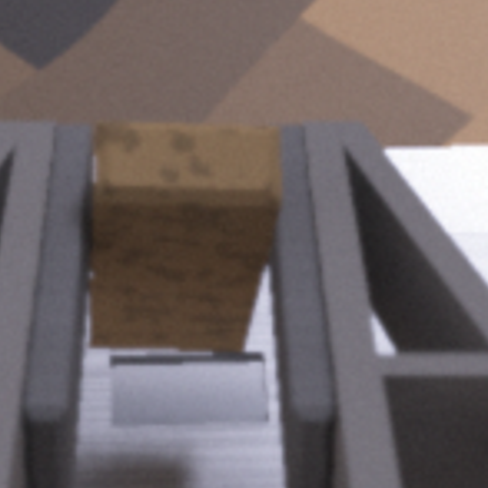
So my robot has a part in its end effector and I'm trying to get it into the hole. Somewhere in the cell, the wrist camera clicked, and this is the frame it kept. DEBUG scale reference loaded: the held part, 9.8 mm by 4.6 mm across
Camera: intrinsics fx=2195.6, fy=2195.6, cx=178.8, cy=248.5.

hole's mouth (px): (188, 388)
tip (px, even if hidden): (166, 319)
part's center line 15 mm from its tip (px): (177, 237)
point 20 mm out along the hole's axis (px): (195, 249)
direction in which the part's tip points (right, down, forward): [-0.05, 0.34, 0.94]
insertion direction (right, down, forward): [-0.02, 0.47, 0.88]
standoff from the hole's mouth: 9 mm
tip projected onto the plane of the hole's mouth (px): (164, 375)

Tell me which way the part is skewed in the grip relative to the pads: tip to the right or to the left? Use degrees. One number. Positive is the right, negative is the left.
-2.8

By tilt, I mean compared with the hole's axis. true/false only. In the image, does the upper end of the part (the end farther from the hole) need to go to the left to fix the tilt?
true

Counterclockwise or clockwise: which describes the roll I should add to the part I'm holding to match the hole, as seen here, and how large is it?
Counterclockwise, 2.4°.

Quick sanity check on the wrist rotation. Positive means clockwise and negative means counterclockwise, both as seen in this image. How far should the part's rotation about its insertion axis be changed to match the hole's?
-2.4°

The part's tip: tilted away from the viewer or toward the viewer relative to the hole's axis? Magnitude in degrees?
7.6° away

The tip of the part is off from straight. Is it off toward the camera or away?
away
